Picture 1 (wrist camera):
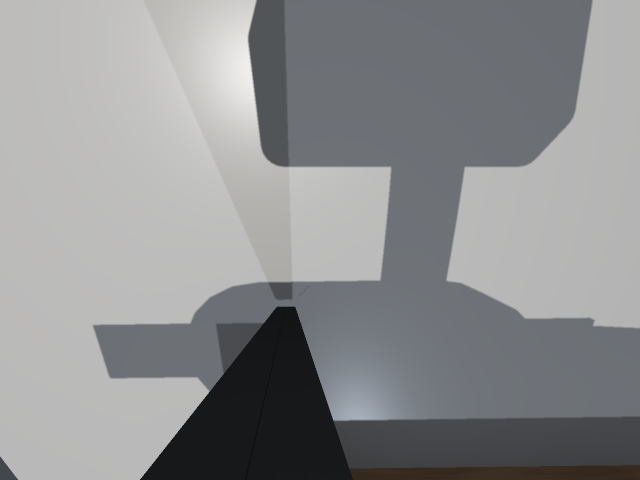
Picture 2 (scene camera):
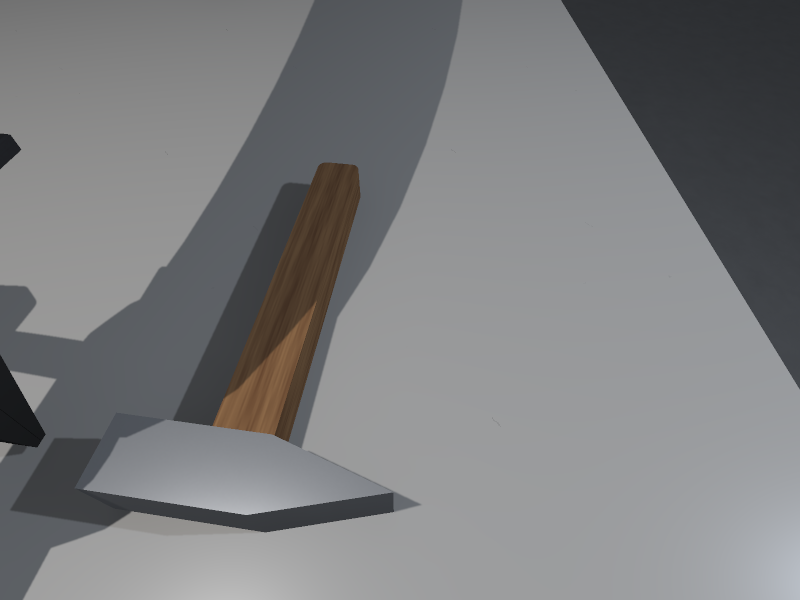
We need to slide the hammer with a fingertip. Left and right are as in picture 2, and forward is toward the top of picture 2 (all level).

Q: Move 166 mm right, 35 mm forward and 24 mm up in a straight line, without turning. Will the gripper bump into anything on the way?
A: Yes.
